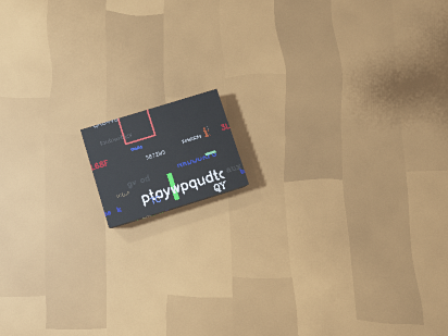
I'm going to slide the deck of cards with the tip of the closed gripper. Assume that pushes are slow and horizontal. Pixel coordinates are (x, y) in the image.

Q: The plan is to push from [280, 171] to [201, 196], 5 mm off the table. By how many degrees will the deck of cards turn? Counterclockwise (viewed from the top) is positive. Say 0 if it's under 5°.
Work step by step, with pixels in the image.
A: In the image, it goes mostly left.
The center of mass is at [164, 159].
The push's line passes below the center of mass.
Pushing left, below the center of mass, turns it clockwise.
Answer: -23
